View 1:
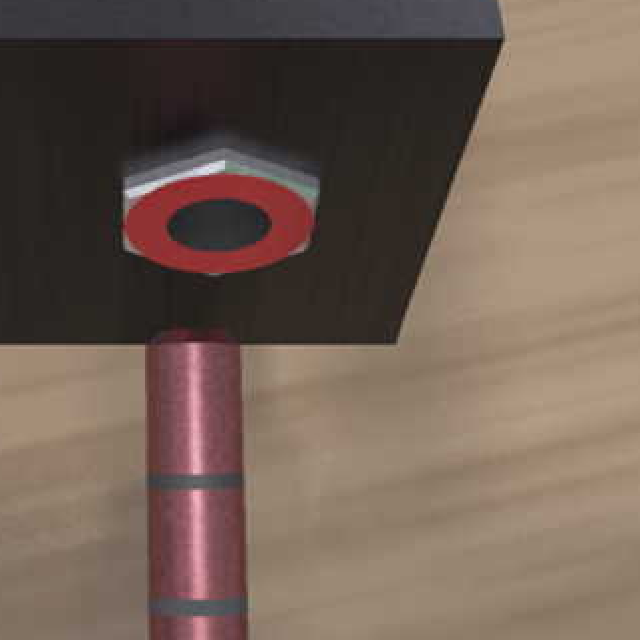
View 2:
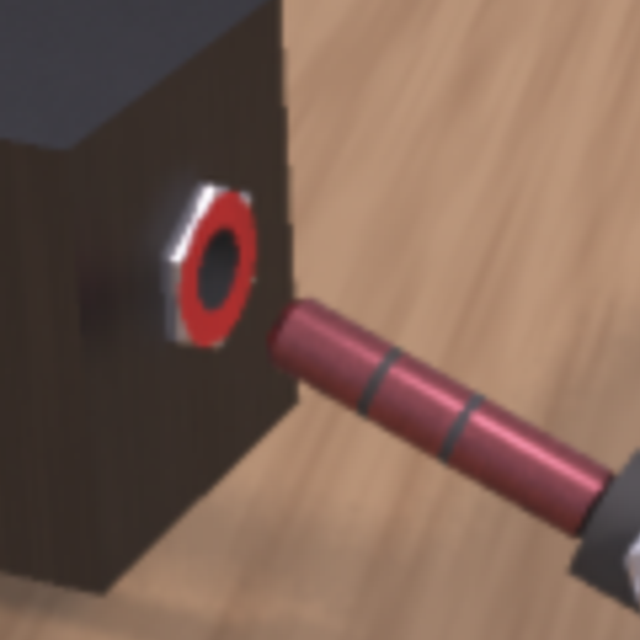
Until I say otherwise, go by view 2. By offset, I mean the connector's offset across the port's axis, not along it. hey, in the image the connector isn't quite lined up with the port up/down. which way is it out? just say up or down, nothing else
down
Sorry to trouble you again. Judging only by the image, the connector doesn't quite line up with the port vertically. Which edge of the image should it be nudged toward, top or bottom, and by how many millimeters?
Top, 3.4 mm
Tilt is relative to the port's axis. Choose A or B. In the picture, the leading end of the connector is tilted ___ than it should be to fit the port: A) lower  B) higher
B
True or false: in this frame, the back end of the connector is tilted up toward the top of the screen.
False
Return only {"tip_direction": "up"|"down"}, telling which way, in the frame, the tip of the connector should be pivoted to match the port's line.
{"tip_direction": "down"}
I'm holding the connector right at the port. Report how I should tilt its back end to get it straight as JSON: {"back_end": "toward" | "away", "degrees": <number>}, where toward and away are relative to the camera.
{"back_end": "toward", "degrees": 11.8}
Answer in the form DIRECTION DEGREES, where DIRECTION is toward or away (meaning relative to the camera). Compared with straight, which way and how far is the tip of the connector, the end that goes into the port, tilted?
toward 11.8
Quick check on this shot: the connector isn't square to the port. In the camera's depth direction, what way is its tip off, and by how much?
Toward the camera, 11.8°
